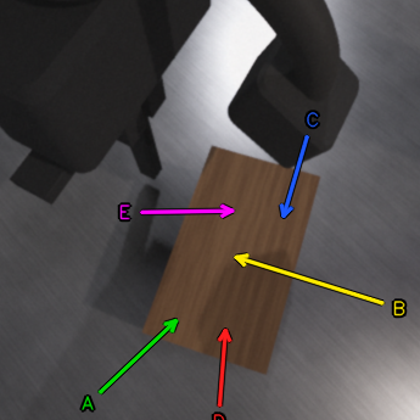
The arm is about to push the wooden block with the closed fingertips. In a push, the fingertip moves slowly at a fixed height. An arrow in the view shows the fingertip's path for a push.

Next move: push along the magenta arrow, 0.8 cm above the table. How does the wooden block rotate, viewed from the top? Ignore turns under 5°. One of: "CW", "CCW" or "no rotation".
CW
